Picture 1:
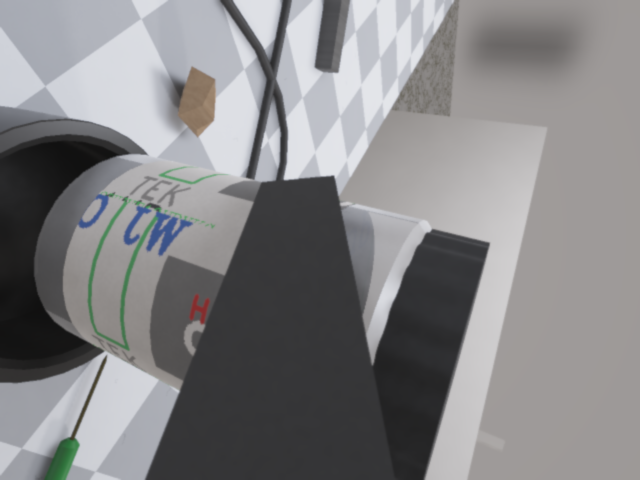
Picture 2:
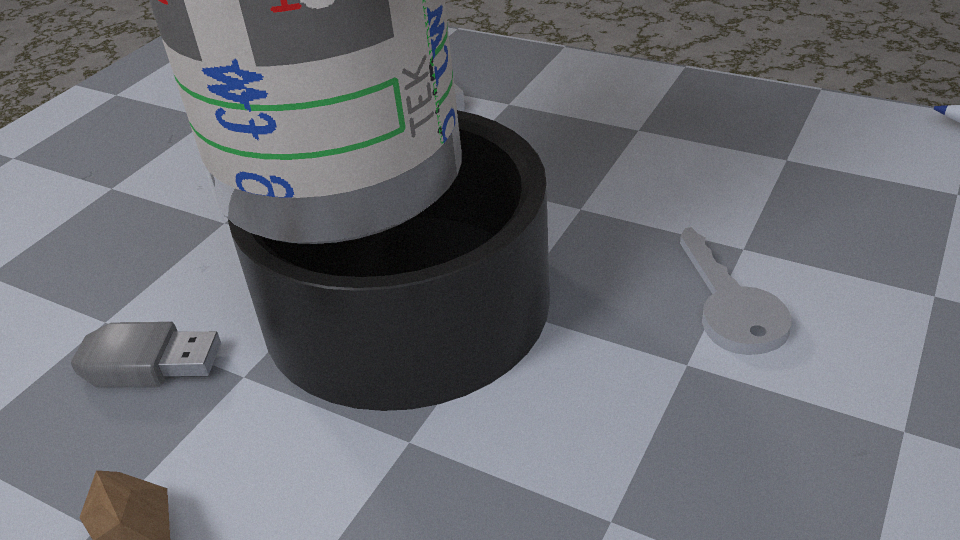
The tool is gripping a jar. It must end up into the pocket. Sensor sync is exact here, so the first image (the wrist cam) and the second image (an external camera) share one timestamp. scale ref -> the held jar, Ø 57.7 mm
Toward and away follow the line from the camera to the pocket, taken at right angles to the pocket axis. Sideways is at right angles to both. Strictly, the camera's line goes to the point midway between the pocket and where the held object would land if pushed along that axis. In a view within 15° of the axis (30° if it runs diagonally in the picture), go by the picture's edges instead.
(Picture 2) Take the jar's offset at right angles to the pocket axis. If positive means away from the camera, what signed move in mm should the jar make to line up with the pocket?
+4.4 mm

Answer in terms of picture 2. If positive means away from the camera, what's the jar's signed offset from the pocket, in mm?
-4.4 mm

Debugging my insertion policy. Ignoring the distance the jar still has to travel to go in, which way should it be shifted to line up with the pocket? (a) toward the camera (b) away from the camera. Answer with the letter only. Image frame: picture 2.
b

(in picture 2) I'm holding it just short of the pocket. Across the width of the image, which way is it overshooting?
To the left.
